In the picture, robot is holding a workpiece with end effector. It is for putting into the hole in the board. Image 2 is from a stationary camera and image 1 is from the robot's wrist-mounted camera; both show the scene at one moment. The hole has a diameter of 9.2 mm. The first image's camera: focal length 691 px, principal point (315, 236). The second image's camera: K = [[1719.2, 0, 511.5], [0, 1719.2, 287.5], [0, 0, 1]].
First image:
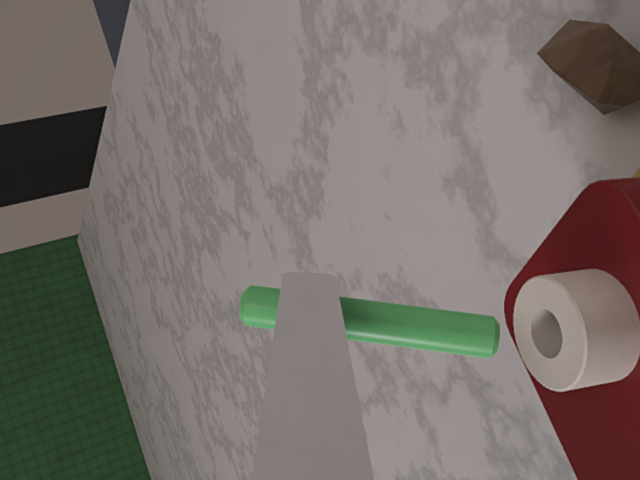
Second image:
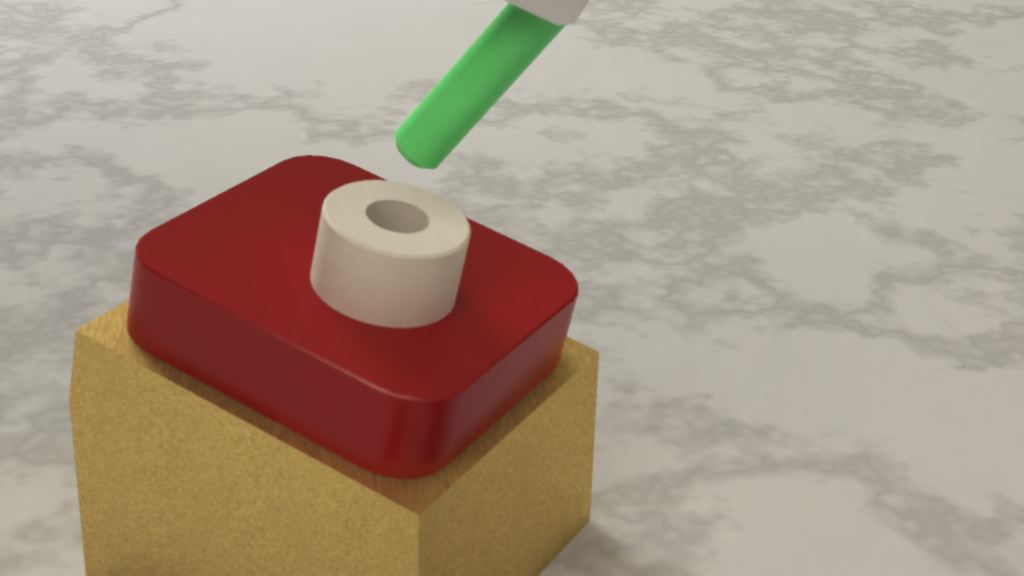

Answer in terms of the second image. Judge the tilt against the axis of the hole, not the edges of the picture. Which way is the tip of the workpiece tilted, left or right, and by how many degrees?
Left, 27 degrees
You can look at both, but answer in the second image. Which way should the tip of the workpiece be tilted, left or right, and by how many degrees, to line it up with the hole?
Right, 27 degrees
